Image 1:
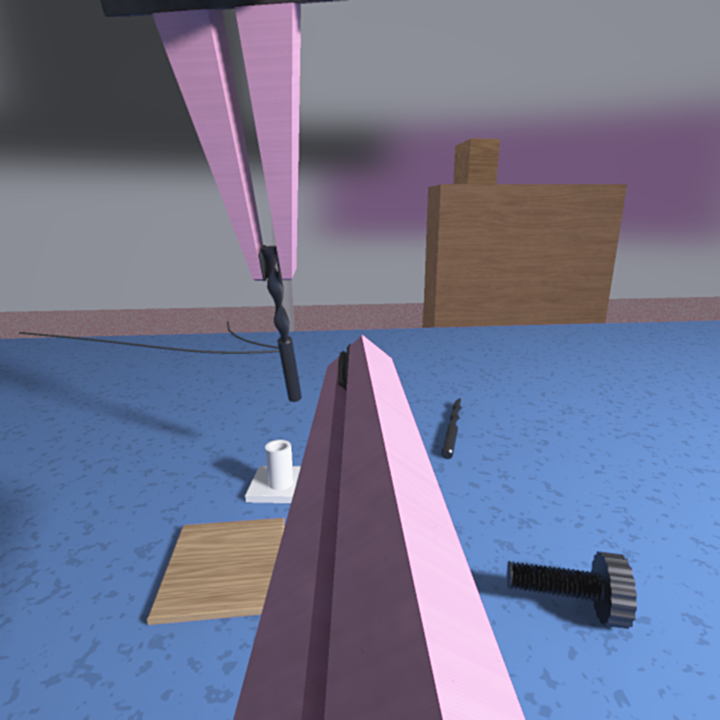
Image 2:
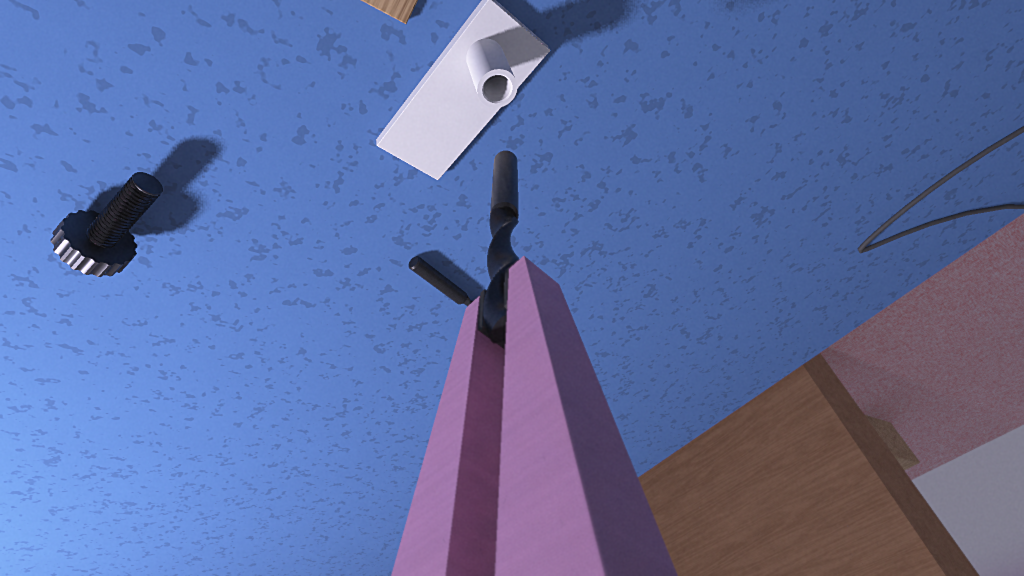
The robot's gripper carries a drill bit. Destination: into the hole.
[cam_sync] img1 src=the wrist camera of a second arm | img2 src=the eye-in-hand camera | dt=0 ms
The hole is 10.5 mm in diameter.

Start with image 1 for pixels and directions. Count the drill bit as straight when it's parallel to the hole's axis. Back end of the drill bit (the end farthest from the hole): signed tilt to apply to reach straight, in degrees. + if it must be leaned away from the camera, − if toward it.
17°
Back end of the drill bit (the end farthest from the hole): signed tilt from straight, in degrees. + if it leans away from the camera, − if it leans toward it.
-17°
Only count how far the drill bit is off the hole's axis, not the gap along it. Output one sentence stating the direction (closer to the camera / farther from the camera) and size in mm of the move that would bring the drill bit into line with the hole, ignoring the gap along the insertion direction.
Move it 3 mm closer to the camera.
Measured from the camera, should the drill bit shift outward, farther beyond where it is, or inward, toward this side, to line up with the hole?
Inward
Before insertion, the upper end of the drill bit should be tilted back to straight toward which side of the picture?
Right
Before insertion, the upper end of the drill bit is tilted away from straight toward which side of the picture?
Left
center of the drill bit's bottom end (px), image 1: [295, 398]
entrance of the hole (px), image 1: [278, 446]
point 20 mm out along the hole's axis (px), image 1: [276, 416]
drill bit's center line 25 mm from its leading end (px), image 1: [289, 365]
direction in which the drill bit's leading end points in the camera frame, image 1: [0.06, 0.81, 0.58]
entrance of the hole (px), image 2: [497, 89]
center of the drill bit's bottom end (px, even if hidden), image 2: [505, 161]
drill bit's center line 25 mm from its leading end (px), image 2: [504, 190]
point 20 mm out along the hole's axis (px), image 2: [508, 116]
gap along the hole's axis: 29 mm
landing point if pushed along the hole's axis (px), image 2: [490, 118]
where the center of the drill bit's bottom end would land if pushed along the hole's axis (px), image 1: [297, 441]
